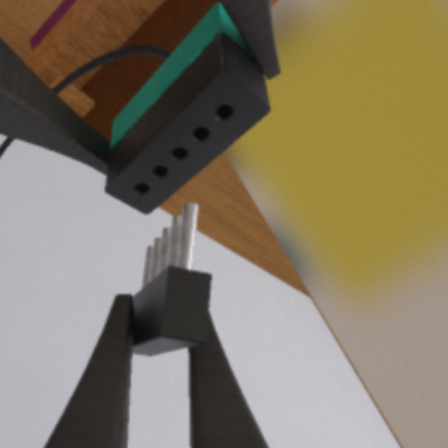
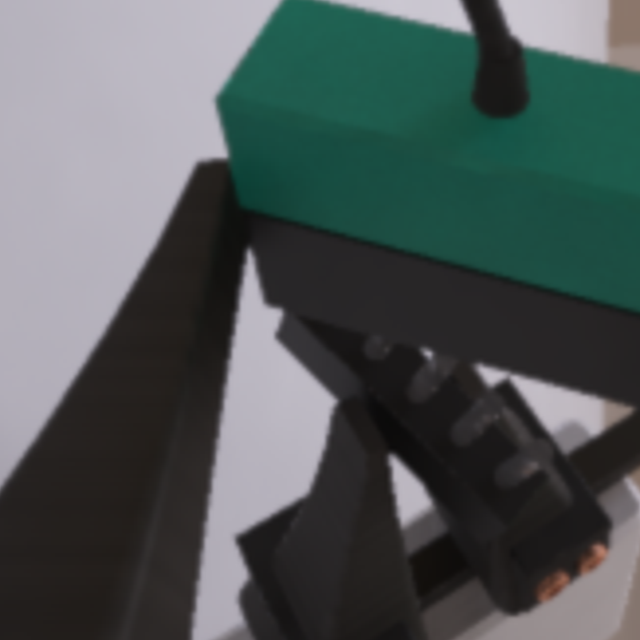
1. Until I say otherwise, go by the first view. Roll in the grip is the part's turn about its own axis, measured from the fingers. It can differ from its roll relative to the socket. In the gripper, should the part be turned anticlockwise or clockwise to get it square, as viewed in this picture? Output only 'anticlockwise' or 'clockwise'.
anticlockwise
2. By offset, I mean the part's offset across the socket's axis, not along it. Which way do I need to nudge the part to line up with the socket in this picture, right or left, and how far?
Right, 3 mm
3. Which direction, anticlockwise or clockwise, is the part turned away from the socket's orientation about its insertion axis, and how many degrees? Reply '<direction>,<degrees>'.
anticlockwise,22
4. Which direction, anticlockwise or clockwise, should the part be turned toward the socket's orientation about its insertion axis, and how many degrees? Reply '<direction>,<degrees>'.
clockwise,22
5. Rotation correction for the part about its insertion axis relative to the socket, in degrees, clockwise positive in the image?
+22
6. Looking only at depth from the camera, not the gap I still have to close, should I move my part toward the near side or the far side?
Toward the near side.
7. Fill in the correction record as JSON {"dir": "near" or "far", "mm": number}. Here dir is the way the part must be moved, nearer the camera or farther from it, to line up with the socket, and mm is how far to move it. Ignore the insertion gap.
{"dir": "near", "mm": 7}
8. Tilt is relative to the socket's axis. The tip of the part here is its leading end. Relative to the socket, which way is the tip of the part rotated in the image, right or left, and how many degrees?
Right, 6 degrees
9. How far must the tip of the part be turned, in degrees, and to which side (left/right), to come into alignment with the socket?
6 degrees, left
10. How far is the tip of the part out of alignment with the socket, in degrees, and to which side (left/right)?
6 degrees, right
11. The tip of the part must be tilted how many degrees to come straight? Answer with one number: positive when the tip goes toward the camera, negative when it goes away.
-19°
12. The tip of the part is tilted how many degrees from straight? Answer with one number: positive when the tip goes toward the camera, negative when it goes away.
+19°
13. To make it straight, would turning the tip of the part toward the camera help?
No
